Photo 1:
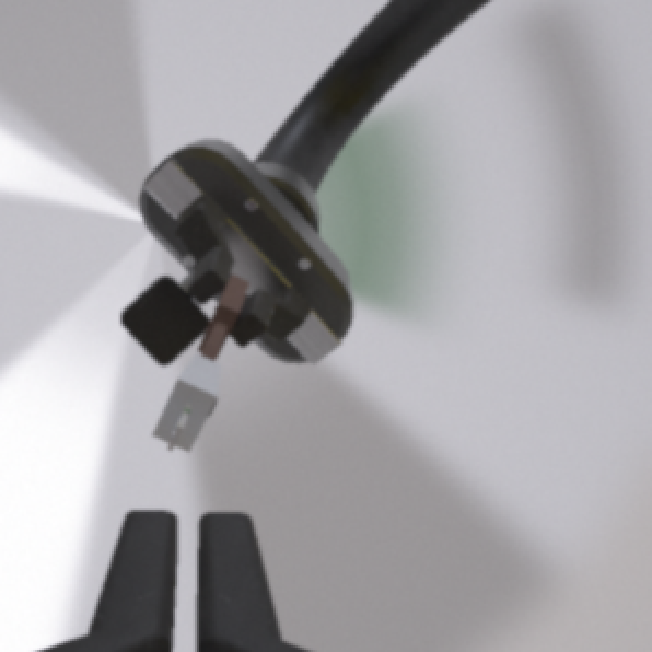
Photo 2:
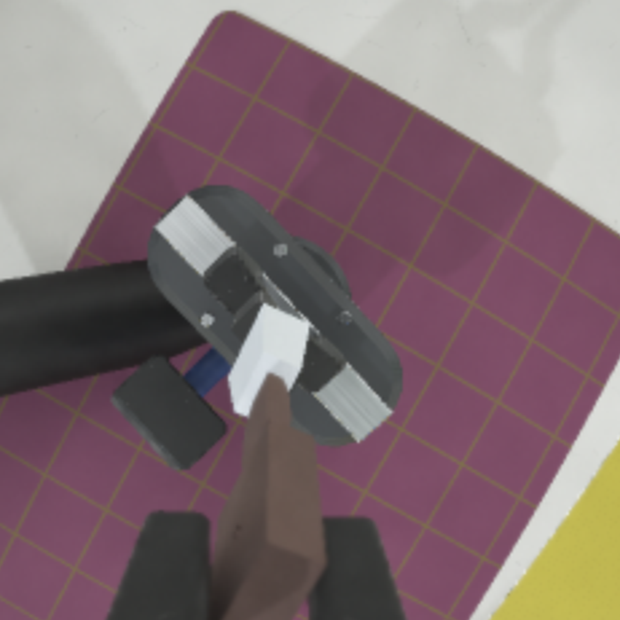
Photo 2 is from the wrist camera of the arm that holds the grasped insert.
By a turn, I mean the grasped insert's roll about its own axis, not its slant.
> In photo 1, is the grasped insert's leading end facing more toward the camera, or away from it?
toward

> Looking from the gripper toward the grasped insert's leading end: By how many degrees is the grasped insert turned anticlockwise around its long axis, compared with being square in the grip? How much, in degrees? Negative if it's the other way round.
-23

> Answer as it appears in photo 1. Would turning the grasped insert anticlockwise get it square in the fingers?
no

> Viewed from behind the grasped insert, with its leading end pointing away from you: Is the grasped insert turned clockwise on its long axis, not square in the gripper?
yes
